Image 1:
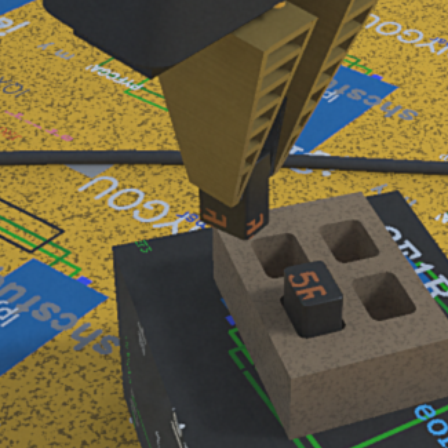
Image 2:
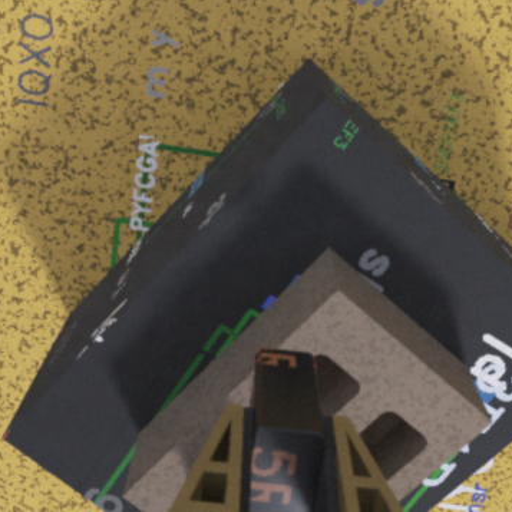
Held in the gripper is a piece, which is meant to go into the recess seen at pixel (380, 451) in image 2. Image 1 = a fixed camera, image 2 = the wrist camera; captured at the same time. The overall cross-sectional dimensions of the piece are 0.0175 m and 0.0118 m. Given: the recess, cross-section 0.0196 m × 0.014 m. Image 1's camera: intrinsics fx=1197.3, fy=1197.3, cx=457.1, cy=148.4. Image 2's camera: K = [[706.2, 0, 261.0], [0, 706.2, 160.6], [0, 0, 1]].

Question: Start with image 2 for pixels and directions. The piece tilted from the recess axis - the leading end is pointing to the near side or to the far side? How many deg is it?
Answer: 0.0°
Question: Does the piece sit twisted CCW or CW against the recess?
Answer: It sits twisted 35.7° CCW.
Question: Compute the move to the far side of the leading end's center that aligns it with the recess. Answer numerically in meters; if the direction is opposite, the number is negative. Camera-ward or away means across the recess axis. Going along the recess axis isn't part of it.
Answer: +0.0290
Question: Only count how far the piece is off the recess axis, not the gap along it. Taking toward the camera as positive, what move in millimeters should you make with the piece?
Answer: -29.0 mm
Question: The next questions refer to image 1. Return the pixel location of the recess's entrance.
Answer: (348,240)
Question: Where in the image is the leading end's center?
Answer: (234,221)
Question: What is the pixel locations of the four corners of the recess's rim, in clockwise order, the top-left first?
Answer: (315,226), (358,218), (382,255), (338,264)
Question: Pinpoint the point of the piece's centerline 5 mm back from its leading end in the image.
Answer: (234,207)
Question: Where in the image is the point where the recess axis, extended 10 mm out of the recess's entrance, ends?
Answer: (350,214)
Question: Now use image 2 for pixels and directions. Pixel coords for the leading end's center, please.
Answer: (281,387)
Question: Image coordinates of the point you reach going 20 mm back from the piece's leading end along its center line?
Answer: (283,455)
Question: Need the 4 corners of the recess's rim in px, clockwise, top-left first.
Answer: (328,460), (389,407), (432,442), (371,494)
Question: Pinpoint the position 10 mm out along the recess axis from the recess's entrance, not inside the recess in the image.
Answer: (387,483)
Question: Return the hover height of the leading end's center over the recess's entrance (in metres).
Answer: 0.0130 m
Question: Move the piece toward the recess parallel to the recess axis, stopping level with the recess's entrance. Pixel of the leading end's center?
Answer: (279,352)
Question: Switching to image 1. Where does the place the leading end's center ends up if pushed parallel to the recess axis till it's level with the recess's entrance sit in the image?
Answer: (234,257)
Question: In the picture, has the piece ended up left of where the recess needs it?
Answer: Yes
